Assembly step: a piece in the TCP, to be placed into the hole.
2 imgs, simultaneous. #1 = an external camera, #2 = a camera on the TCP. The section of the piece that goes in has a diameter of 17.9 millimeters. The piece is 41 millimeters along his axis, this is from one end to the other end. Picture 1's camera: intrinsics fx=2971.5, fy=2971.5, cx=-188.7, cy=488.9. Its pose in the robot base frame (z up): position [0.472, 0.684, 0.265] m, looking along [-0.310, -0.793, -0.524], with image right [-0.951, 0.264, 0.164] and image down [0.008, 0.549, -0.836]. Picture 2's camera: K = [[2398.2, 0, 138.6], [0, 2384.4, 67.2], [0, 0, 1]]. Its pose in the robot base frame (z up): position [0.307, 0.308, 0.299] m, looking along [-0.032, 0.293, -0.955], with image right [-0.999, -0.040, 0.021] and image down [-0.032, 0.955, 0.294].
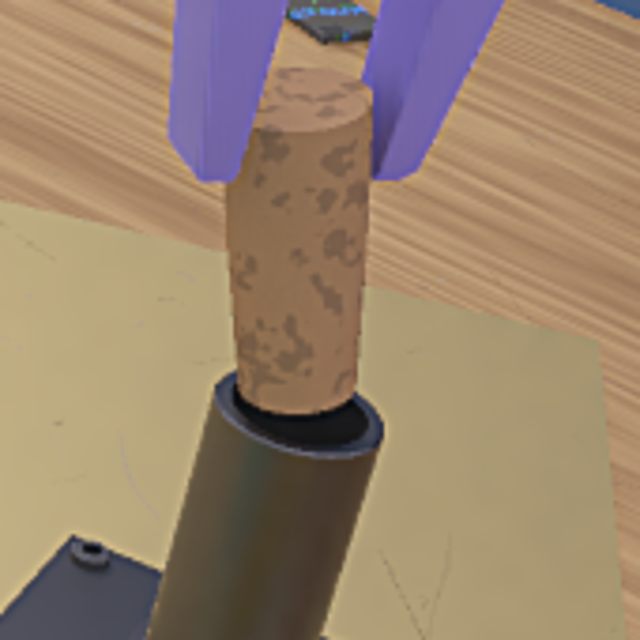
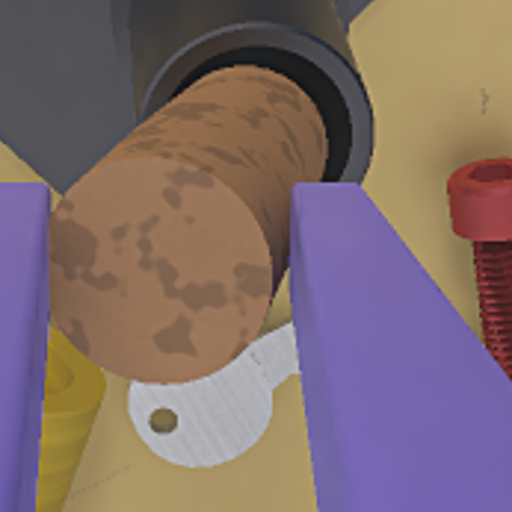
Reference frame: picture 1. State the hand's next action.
Swing the piece's back end 14° to the right and 4° away from the viewer, pivoting on its tip. Move the piece 1.2 mm to the right. Then push it straight in.
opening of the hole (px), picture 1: x=299, y=408
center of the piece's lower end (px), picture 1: x=297, y=383
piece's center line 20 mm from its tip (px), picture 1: x=296, y=249
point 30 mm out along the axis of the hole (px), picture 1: x=358, y=208
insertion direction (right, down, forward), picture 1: [-0.16, 0.84, 0.52]
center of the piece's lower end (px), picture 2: x=246, y=144
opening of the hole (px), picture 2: x=256, y=137
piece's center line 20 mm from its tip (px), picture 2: x=206, y=200
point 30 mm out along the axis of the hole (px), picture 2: x=280, y=250
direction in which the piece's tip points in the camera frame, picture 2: [0.22, -0.22, 0.95]
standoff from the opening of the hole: 3.6 mm
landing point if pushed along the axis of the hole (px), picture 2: x=244, y=132
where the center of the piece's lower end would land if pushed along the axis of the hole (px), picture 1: x=290, y=406
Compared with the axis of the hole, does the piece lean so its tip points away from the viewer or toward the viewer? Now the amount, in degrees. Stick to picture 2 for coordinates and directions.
7° away
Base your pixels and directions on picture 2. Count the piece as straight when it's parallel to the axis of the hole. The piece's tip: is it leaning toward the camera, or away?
away
